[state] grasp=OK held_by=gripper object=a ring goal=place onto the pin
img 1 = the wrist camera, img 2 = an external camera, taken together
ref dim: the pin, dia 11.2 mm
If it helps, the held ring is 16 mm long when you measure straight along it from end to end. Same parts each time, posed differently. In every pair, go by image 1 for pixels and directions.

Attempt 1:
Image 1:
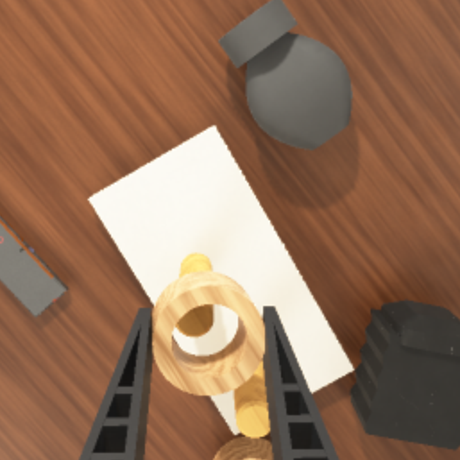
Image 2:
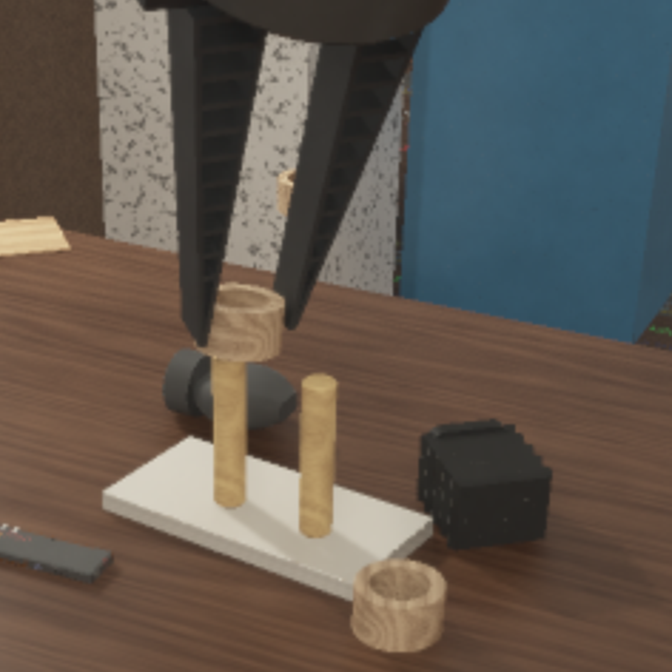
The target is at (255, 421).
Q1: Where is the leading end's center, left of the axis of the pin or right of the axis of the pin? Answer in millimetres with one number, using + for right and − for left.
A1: -12.0
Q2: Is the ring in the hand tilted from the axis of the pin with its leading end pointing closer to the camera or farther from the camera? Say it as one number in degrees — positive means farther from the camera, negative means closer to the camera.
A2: 1
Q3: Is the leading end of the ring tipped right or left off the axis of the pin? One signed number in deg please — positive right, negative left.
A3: -6
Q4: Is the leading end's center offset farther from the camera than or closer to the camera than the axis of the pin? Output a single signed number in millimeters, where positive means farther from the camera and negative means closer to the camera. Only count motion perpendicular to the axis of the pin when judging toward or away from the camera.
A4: -31.1
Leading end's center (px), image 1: (203, 321)
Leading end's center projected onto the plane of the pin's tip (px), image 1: (203, 319)
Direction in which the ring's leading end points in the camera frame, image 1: [-0.12, -0.13, 0.98]

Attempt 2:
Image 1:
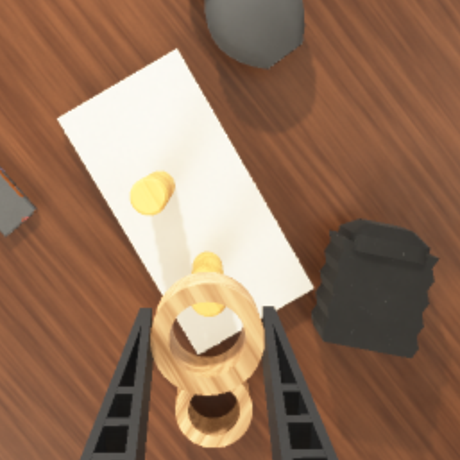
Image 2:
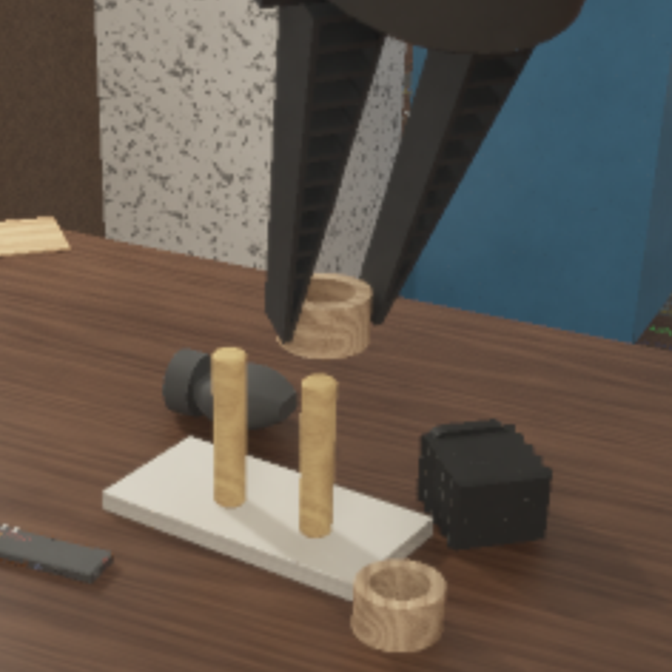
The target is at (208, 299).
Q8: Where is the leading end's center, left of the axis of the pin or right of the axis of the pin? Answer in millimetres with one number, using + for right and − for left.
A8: -0.6
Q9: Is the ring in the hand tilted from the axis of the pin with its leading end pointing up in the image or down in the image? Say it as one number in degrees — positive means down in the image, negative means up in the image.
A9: 0
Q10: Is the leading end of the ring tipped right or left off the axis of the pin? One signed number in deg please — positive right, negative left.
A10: 0
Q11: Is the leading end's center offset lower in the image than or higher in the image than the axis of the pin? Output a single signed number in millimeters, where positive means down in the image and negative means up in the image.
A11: 3.1
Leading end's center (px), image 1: (207, 322)
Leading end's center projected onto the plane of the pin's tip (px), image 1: (206, 309)
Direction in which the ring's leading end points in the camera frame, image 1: [-0.03, -0.09, 1.00]

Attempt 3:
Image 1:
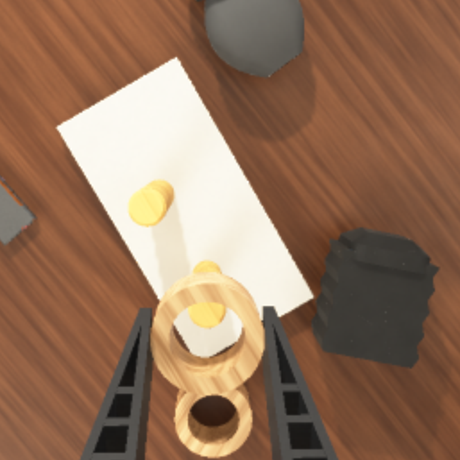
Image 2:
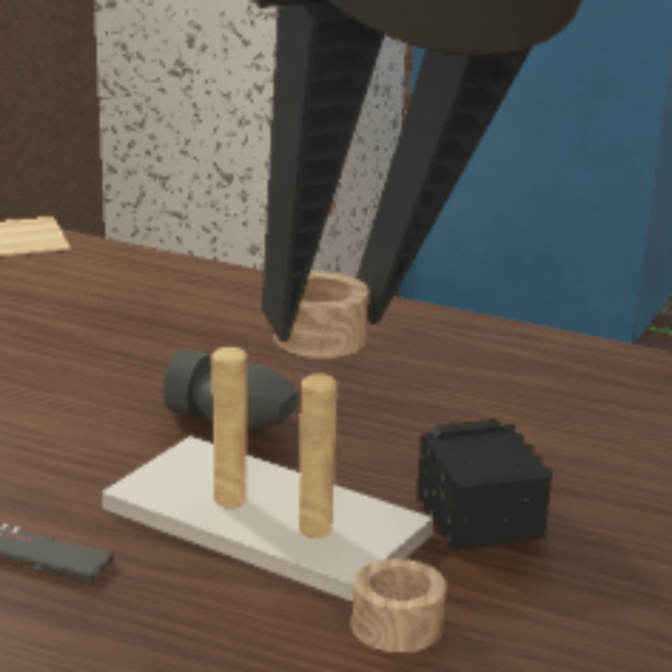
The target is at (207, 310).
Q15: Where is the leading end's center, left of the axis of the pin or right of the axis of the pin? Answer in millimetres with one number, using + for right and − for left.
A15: 0.0
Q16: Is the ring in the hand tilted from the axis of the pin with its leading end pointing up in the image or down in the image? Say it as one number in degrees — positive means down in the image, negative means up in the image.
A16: 0
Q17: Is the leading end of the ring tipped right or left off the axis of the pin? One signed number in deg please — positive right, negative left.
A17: 0
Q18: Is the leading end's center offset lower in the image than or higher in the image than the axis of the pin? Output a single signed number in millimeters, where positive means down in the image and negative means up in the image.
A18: 0.0
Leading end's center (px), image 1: (207, 322)
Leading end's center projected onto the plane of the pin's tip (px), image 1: (207, 310)
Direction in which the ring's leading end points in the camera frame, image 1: [-0.03, -0.09, 1.00]
